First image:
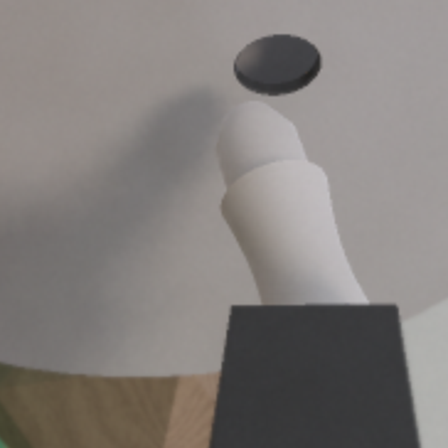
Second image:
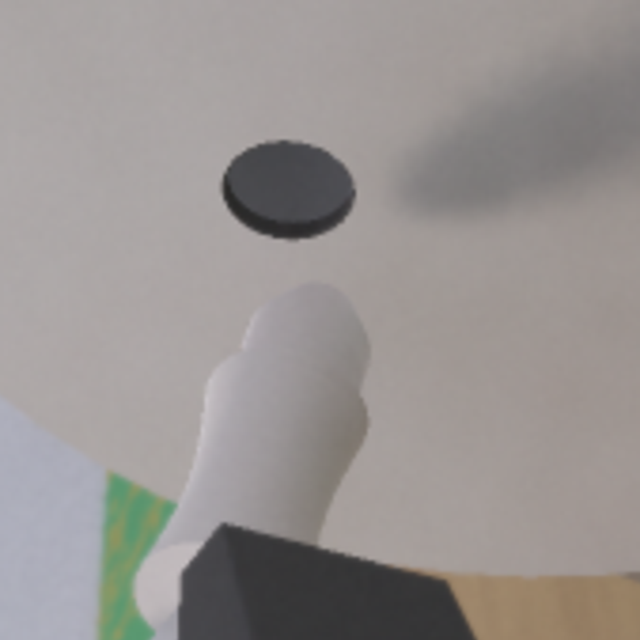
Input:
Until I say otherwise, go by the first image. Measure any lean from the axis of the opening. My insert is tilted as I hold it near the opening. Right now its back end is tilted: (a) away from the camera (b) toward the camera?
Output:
a

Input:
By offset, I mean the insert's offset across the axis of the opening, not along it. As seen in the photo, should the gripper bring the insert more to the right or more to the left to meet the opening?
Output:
It should bring it more to the right.

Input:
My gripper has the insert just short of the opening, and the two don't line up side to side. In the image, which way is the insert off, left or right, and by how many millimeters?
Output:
Left, 3.9 mm

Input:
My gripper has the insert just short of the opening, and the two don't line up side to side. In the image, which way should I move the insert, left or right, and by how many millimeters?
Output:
Right, 3.9 mm

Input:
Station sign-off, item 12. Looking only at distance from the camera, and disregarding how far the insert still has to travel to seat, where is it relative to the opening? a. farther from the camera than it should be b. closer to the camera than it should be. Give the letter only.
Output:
b

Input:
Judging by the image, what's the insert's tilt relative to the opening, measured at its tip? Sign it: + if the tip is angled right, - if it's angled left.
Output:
-10.5°
